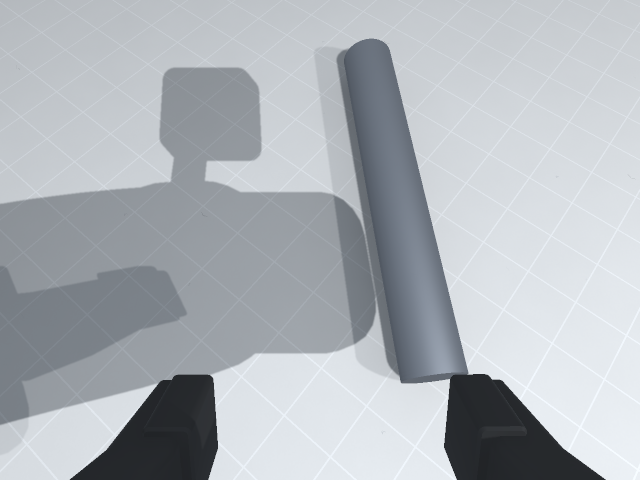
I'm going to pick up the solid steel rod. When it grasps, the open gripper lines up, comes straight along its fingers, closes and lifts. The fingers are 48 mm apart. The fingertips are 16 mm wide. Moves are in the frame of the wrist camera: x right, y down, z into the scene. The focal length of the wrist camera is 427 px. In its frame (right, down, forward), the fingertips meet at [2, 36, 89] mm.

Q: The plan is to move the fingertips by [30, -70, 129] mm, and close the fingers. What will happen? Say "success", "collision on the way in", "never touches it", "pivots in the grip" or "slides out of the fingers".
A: success
